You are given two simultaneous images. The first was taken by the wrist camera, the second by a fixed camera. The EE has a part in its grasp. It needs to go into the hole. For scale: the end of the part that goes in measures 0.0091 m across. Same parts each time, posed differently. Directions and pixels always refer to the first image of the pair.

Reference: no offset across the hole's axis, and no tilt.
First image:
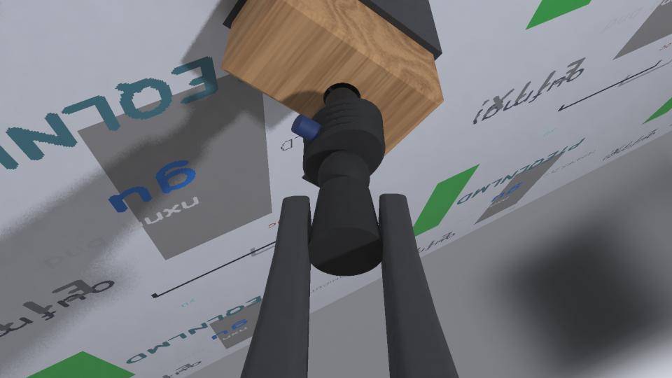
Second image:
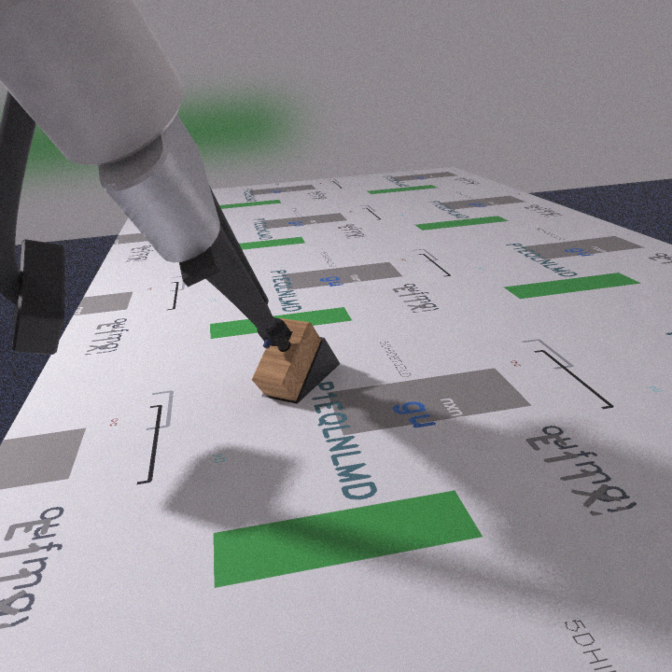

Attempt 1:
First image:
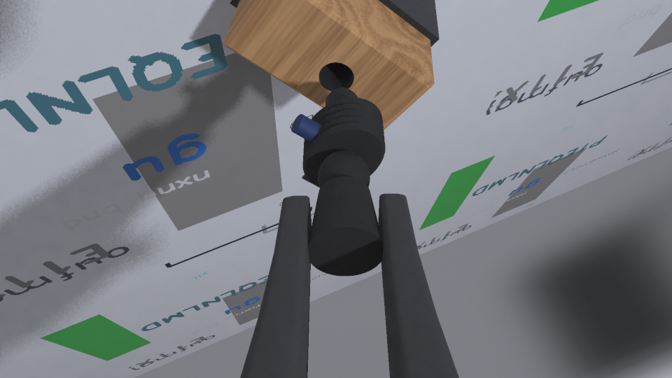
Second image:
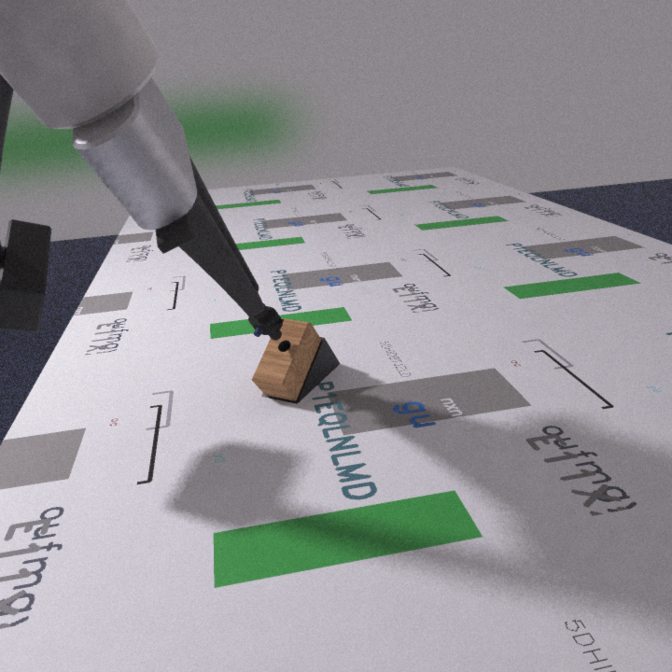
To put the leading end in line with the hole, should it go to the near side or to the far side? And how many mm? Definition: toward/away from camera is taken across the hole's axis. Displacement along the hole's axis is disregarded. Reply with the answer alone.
1.1 mm to the far side
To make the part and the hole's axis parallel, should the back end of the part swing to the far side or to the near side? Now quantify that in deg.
1 deg to the far side
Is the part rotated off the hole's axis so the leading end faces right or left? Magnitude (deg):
4 deg left
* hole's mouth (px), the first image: [336, 77]
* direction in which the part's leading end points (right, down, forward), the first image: [-0.01, -0.71, 0.70]

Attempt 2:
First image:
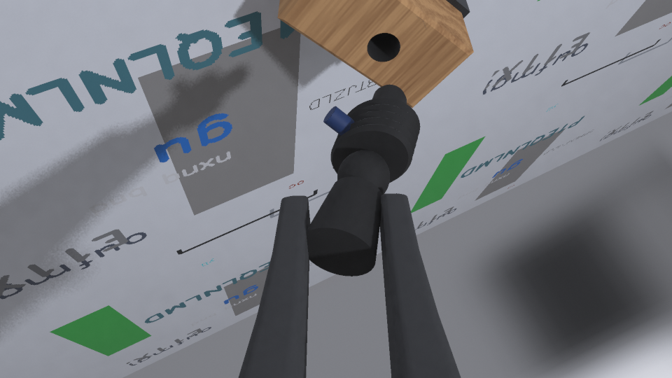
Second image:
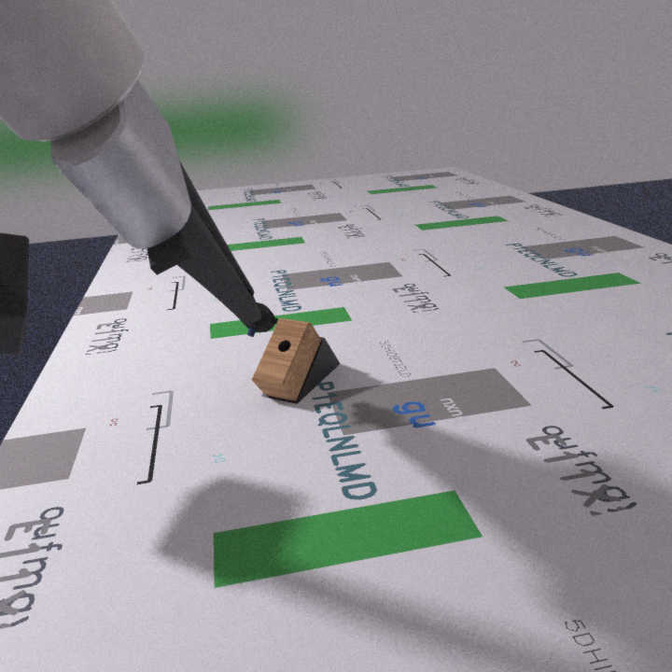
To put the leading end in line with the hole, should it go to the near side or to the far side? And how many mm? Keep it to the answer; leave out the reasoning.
2.8 mm to the far side
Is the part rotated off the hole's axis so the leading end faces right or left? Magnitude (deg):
16 deg right
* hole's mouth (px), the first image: [383, 47]
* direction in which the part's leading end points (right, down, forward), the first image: [0.27, -0.72, 0.64]
